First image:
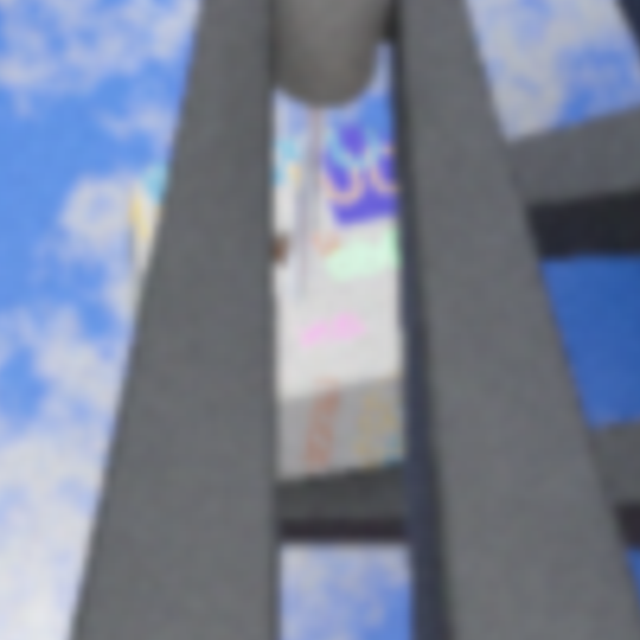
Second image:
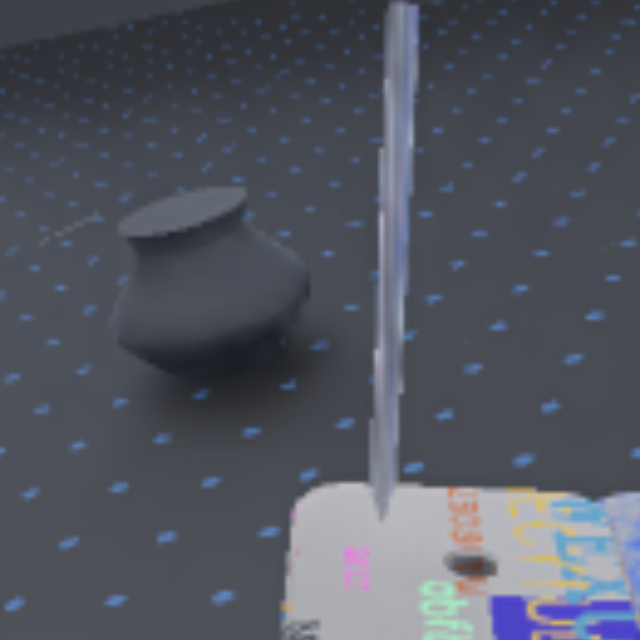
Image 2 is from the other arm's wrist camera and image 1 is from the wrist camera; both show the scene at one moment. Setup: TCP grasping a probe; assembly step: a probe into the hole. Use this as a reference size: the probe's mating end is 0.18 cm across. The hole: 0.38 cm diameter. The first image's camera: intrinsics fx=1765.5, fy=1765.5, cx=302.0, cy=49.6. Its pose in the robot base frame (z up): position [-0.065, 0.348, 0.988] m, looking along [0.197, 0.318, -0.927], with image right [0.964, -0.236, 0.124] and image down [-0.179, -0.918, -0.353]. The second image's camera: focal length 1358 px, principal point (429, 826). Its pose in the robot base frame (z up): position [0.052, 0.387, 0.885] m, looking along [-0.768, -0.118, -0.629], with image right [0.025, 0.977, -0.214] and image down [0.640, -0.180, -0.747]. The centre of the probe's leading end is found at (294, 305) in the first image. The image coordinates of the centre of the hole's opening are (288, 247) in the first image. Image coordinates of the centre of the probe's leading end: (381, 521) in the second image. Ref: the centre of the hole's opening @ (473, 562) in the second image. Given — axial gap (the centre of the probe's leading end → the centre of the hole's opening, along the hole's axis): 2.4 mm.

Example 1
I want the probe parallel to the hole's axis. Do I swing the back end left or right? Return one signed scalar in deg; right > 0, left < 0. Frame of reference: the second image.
0
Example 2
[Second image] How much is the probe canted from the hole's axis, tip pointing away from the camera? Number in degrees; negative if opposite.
0
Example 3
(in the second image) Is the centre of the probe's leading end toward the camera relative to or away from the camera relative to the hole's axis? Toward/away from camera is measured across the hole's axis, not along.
away
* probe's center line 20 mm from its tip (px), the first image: (308, 182)
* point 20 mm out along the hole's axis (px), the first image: (301, 122)
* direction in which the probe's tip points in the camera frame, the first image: [-0.06, 0.59, 0.80]
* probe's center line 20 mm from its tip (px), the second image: (393, 240)
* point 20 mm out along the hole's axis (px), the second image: (498, 291)
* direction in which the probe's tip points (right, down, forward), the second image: [-0.06, 0.77, 0.64]
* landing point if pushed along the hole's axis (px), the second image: (380, 549)
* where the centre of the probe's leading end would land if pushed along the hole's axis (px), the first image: (293, 318)
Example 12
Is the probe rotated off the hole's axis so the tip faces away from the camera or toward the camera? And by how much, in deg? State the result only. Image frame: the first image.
0°
